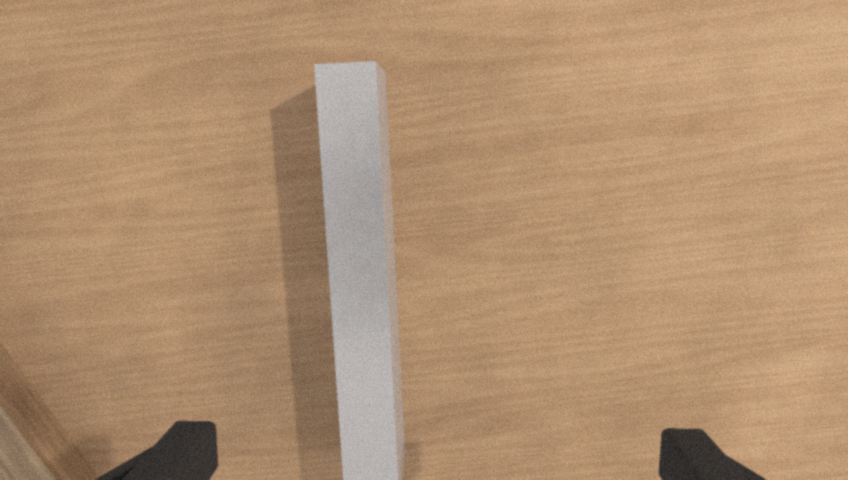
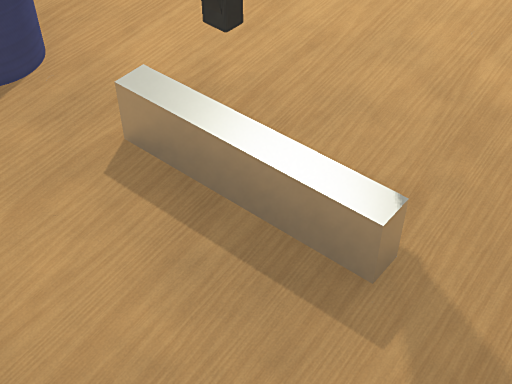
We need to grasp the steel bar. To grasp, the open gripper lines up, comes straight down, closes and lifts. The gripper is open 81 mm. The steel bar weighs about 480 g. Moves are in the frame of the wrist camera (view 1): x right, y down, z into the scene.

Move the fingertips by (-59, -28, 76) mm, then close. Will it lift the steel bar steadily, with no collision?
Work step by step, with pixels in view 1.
Open fingertips: (111, 270) and (372, 273)
Their height above the table: 13 mm
Way in: a finger hits the steel bar at (369, 301).
Answer: No

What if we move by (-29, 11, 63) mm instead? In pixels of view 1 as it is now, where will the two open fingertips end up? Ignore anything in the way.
(191, 410) and (473, 414)

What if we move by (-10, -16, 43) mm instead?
(236, 327) and (554, 331)
